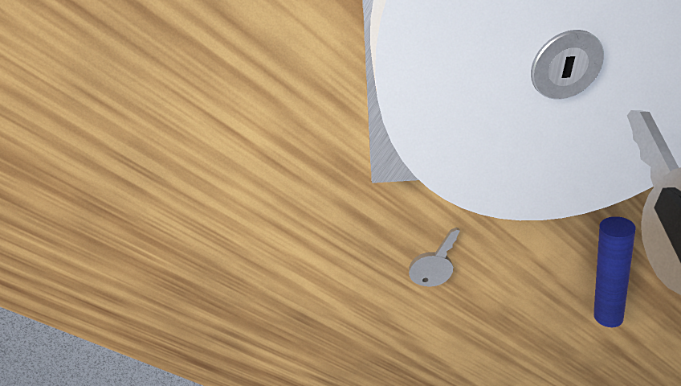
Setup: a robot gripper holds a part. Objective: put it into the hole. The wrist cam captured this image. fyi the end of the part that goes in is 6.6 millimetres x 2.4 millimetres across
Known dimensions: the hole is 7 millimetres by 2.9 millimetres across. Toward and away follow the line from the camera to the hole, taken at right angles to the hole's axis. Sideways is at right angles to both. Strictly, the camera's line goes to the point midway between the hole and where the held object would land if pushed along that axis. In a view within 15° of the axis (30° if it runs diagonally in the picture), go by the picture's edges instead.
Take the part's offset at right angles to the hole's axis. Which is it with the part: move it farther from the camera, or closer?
Move it closer to the camera, 3.1 mm.
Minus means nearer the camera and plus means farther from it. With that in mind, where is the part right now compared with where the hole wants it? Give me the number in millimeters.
+3.1 mm
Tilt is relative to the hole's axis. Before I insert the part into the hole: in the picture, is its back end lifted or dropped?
Dropped
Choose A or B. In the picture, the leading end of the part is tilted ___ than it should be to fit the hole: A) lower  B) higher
B
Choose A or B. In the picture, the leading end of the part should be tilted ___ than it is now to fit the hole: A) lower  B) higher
A
